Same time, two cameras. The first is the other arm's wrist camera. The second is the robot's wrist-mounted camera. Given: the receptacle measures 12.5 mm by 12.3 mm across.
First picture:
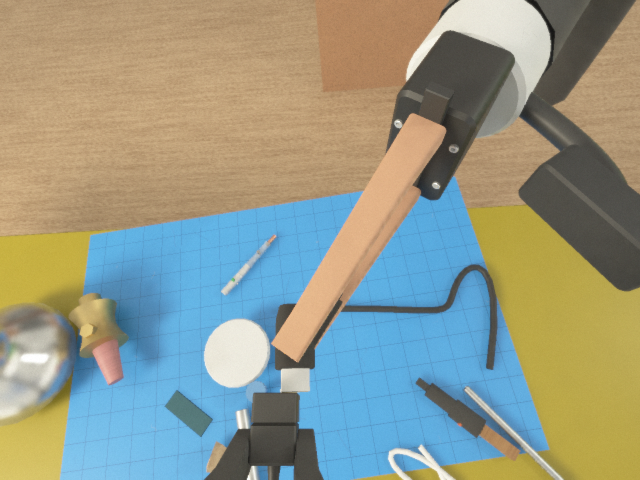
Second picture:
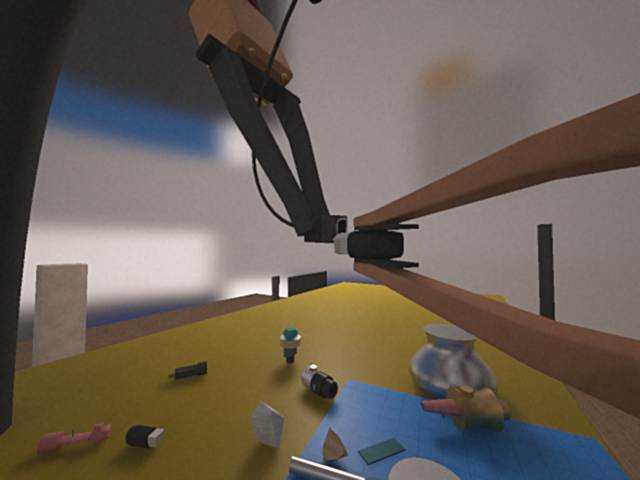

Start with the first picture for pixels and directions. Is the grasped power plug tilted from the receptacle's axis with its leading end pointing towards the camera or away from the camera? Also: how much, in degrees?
2 degrees away
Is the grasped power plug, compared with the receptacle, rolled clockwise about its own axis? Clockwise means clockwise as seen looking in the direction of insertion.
no
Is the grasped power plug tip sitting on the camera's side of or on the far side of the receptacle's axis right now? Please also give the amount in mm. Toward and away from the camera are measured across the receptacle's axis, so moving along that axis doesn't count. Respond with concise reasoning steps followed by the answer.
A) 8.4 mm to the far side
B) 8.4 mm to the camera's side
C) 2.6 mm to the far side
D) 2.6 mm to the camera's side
The first picture: leading end at (294, 392), receptacle at (277, 393)
The second picture: leading end at (338, 244), receptacle at (341, 229)
Let g be the gap along the axis, d the offset away from the first picture's camera, and s the offset to the right in the first picture
s ≈ 7.2 mm
In the first picture it looks 0.6 mm out along the axis: 1.0 g - 0.05 d = 0.6
In the second picture it looks 9.0 mm across the axis (down is positive): 0.99 d + 0.1 s = 9.0
Solving: g = 1.0 mm, d = 8.4 mm
Answer: A
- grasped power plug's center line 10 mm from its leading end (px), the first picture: (294, 367)
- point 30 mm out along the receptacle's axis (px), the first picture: (281, 319)
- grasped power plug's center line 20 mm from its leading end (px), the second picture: (370, 244)
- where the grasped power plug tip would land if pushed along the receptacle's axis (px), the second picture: (336, 243)
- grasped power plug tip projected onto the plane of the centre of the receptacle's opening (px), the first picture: (294, 394)
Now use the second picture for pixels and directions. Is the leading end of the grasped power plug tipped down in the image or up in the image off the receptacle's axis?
down
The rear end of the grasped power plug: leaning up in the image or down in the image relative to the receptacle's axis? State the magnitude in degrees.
2 degrees up
